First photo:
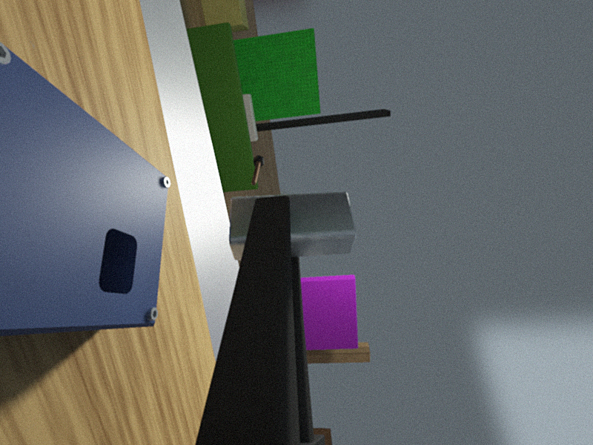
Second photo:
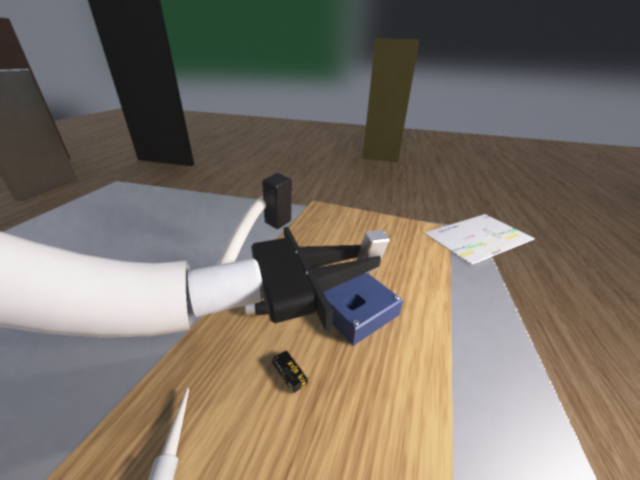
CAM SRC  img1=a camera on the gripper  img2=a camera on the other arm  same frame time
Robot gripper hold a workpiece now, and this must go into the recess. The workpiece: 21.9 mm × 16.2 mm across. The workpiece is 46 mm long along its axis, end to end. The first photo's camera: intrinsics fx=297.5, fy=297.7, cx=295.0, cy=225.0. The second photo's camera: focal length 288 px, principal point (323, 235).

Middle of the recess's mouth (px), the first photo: (119, 261)
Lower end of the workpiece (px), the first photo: (232, 228)
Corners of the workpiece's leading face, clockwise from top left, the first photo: (230, 196), (236, 218), (234, 260), (228, 241)
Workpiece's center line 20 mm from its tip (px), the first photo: (283, 226)
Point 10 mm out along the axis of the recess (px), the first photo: (143, 260)
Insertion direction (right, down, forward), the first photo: [-0.99, 0.08, 0.12]
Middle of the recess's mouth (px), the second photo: (354, 301)
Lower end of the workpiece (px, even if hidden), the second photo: (365, 267)
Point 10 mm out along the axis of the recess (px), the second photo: (355, 295)
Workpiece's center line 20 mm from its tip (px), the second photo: (370, 254)
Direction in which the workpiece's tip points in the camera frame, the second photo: [-0.17, 0.76, 0.63]
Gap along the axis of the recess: 46.0 mm
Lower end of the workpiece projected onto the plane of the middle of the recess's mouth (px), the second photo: (361, 298)
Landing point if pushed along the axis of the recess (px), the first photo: (124, 237)
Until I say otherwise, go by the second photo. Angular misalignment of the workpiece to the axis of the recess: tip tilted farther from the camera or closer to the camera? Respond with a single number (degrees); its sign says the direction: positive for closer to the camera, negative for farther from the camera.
-5
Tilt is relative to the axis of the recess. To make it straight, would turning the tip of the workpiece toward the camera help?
Yes
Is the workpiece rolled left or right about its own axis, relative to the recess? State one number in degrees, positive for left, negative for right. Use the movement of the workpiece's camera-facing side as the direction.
16
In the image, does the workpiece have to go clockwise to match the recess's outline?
No.
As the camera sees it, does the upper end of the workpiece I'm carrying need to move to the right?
No
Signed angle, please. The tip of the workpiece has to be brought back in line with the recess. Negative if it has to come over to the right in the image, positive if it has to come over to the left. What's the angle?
-9°
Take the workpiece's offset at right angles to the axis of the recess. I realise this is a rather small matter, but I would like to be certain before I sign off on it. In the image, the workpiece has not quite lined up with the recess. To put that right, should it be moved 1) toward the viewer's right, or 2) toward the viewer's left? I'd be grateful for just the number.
2
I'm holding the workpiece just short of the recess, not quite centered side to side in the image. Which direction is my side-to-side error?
Rightward.
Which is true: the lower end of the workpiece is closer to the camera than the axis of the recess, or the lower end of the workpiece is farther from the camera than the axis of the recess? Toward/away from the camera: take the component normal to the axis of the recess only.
Farther
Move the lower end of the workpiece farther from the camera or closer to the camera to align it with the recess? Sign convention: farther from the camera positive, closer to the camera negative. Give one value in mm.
-7.3
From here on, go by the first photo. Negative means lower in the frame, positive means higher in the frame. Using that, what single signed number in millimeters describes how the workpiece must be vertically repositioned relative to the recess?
-9.8 mm
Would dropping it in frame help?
Yes
